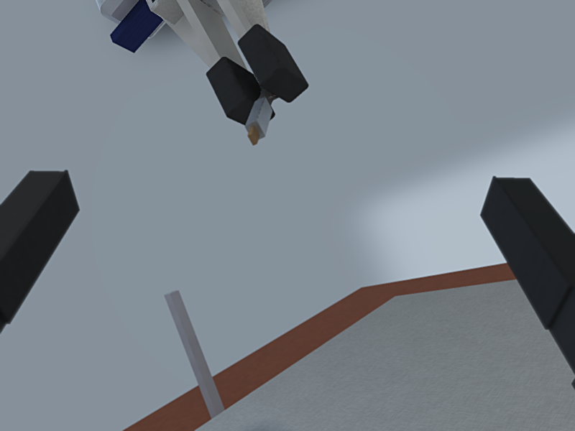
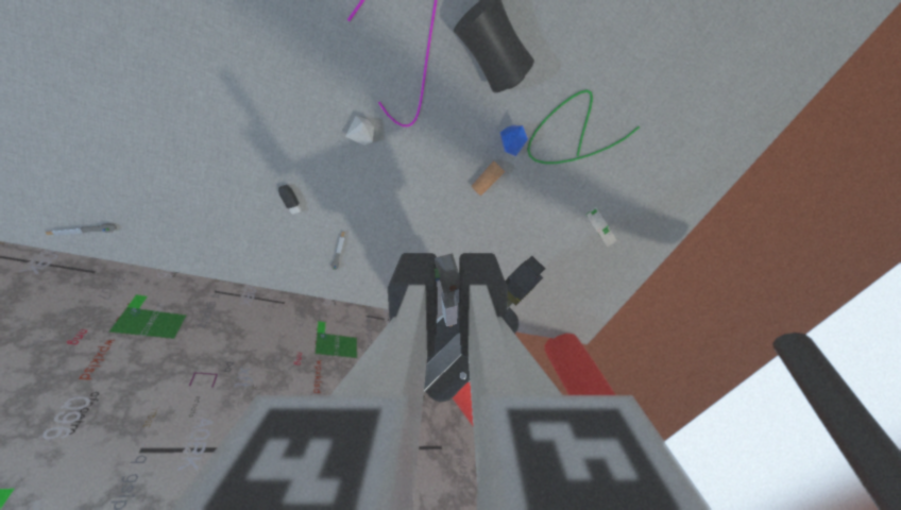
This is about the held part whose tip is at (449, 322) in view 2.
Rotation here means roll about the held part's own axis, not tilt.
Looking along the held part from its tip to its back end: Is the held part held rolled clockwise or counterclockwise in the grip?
clockwise
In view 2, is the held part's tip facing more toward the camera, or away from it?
away
